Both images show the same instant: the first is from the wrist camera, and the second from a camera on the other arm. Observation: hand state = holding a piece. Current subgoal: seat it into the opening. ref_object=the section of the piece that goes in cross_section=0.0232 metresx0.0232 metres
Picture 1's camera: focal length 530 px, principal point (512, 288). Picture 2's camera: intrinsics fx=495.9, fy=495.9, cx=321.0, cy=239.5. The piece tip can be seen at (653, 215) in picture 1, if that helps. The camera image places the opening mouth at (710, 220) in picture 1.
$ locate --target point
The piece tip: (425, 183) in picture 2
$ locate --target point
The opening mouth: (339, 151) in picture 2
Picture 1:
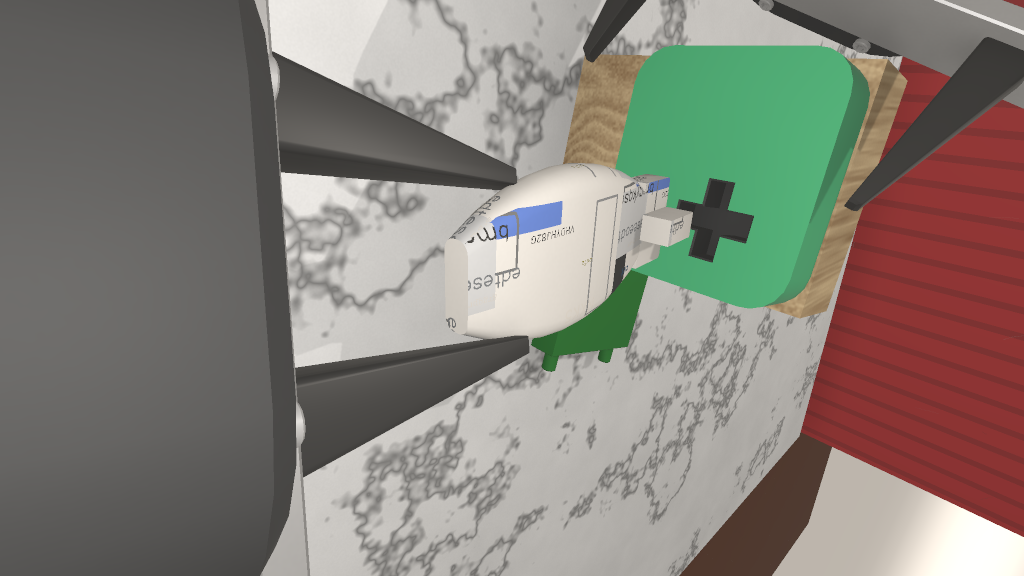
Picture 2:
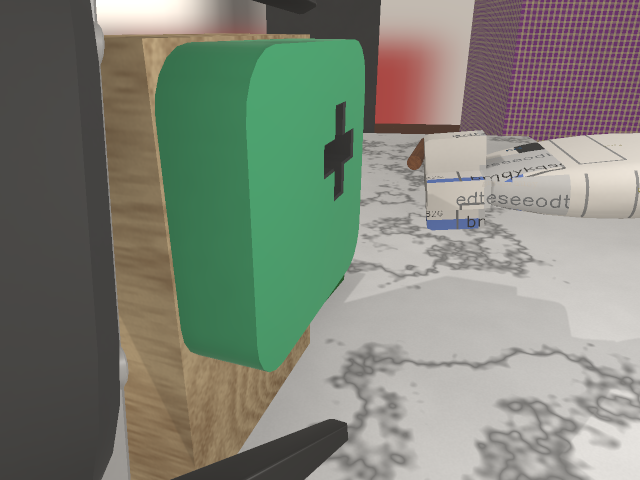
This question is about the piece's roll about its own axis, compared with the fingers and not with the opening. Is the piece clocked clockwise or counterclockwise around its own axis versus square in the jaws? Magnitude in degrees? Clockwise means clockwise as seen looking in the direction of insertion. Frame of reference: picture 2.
Clockwise, 20°

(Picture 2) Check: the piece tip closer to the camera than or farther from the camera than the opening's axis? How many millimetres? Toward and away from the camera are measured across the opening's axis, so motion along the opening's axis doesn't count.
Farther, 2 mm

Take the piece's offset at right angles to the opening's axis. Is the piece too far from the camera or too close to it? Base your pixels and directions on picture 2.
Too far from the camera, by 2 mm.

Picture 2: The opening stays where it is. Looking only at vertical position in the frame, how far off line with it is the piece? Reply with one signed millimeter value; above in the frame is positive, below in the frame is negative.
-6 mm

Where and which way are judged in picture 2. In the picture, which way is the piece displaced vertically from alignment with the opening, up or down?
Down

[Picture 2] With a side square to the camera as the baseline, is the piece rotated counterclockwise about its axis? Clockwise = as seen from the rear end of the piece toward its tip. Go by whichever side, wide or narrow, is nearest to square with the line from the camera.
Yes

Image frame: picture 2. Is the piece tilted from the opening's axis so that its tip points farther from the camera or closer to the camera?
Closer

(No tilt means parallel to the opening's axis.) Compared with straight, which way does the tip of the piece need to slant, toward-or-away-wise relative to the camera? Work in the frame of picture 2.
Away from the camera

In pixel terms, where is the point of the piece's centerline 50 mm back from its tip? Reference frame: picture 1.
(547, 254)

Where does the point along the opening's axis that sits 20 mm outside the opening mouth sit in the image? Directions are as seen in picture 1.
(678, 217)

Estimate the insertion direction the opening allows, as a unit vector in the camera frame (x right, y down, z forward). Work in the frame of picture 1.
[0.72, -0.05, 0.70]

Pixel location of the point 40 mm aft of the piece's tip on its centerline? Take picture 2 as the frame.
(596, 173)

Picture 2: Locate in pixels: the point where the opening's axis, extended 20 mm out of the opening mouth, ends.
(416, 158)

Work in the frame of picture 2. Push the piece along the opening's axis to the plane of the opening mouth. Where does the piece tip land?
(340, 174)

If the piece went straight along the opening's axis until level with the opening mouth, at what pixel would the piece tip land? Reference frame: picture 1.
(691, 218)

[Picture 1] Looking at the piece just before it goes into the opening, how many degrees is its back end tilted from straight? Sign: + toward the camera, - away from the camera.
+5°
